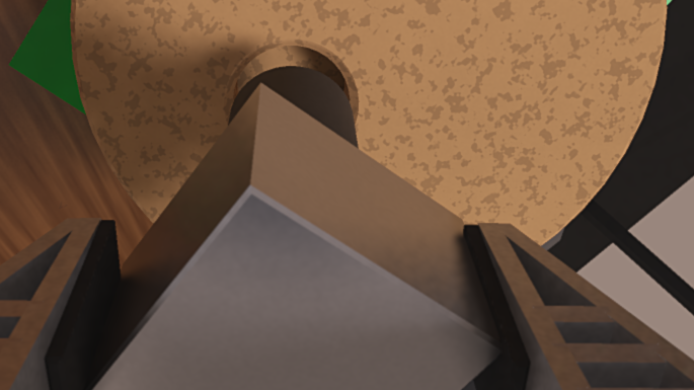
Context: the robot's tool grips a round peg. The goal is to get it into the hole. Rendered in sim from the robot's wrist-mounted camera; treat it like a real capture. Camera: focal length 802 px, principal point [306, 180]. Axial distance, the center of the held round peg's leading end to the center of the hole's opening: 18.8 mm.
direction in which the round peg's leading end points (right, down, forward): [-0.01, -0.47, 0.88]
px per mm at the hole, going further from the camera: 4.6
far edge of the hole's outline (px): [292, 160]
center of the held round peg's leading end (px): [291, 125]
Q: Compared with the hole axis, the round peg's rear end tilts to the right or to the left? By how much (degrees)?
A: left, 1°
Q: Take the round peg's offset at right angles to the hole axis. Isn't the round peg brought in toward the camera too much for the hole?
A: Yes
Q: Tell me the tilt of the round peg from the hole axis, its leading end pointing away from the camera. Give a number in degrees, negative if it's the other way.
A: -5
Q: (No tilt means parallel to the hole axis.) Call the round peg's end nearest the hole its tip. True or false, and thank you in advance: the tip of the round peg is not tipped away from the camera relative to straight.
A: True
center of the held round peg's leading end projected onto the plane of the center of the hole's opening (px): [291, 95]
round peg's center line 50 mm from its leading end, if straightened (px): [293, 251]
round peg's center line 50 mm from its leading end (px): [290, 282]
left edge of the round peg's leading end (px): [229, 125]
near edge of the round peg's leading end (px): [290, 65]
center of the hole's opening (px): [291, 105]
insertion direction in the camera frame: [-0.02, -0.39, 0.92]
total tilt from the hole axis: 5°
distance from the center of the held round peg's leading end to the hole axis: 2.2 mm
